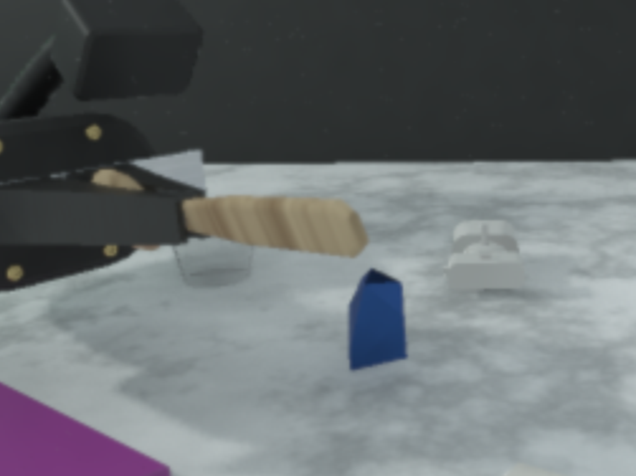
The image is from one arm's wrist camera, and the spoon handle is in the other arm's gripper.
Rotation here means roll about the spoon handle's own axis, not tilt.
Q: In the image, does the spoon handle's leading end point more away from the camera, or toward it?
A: Toward

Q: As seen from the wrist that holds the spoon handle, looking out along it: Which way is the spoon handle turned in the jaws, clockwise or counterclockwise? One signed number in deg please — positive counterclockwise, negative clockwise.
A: -17.8
